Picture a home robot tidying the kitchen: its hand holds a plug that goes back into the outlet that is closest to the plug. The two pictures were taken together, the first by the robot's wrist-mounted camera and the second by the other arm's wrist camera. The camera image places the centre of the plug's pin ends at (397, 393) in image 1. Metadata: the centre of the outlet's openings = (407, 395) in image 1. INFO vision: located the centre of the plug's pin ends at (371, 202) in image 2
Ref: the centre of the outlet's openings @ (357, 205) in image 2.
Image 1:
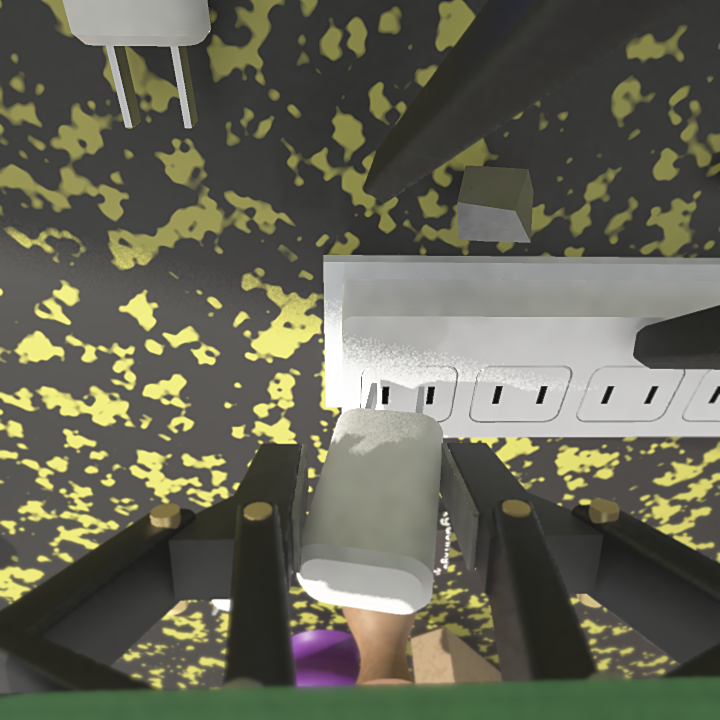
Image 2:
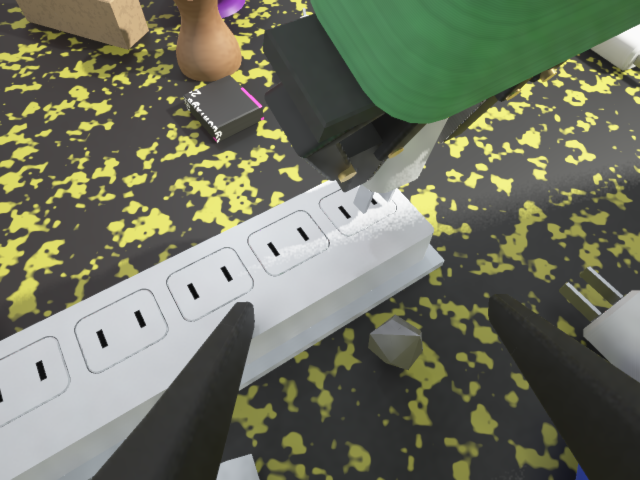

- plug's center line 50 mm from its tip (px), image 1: (367, 552)
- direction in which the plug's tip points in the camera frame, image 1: [0.18, -0.57, 0.80]
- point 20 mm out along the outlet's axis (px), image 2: (361, 171)
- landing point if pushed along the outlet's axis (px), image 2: (370, 208)
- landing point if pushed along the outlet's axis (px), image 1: (396, 384)

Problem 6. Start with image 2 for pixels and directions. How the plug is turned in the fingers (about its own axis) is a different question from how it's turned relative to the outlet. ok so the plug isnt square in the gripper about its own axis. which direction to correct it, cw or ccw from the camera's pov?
cw

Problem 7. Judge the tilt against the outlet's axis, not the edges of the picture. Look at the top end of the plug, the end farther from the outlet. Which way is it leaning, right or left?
Right

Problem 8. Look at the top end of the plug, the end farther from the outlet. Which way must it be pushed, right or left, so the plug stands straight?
Left

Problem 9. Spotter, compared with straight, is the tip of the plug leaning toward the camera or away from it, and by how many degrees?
Toward the camera, 7°

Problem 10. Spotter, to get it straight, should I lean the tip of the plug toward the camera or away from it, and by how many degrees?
Away from the camera, 7°

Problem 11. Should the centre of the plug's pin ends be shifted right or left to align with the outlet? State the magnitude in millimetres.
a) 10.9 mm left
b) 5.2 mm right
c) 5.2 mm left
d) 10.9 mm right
c

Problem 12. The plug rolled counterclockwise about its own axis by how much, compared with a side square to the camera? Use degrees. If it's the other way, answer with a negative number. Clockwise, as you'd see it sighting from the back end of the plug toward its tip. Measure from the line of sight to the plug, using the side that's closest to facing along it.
-33

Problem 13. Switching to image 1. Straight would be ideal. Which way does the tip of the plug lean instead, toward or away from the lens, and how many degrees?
Away from the lens, 4°

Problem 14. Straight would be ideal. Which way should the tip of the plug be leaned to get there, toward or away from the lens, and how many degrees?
Toward the lens, 4°
